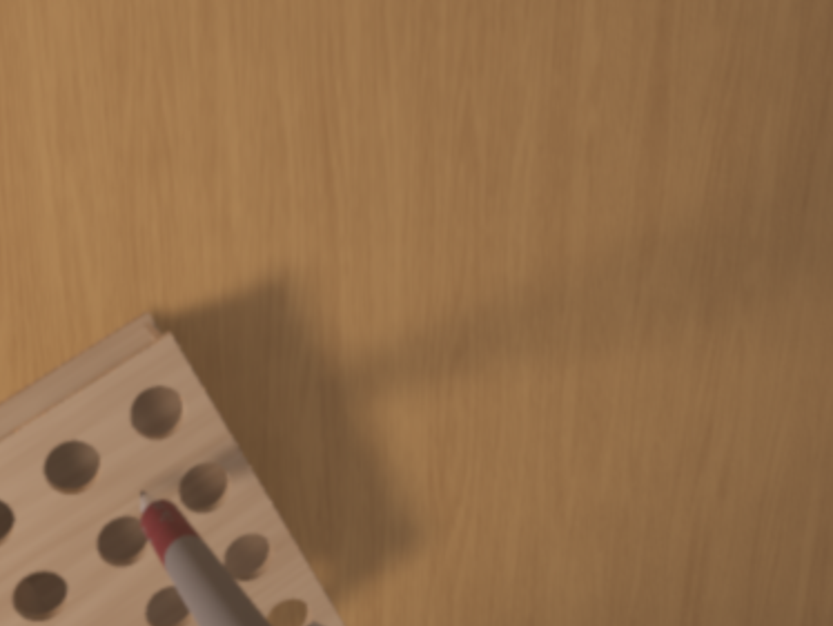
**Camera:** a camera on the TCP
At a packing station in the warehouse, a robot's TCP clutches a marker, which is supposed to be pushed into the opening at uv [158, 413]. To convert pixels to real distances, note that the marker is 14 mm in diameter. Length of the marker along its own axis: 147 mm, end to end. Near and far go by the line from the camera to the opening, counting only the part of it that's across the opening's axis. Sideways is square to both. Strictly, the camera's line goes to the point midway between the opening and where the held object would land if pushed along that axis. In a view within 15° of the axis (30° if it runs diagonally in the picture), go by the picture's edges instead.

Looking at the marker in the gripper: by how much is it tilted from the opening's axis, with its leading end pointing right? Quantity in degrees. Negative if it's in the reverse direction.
-6

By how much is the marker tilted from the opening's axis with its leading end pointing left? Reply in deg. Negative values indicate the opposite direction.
+6

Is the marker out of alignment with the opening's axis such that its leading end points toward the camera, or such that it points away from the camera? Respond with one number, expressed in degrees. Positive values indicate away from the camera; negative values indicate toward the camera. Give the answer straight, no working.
+4

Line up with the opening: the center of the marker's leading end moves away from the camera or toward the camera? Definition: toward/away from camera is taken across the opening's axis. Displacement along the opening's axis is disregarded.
toward

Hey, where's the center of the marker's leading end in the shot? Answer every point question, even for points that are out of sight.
x=141, y=492

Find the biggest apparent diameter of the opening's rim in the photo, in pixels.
57 px

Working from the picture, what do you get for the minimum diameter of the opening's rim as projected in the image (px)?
53 px

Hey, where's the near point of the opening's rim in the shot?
x=146, y=388

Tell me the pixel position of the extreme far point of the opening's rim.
x=169, y=436

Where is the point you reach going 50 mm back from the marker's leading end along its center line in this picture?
x=183, y=553

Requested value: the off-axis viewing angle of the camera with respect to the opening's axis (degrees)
23 degrees

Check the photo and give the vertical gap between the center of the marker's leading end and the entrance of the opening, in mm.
1.2 mm

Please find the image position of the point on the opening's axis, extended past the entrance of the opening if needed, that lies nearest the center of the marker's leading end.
x=158, y=414

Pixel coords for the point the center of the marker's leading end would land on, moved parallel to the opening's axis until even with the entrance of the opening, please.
x=141, y=491
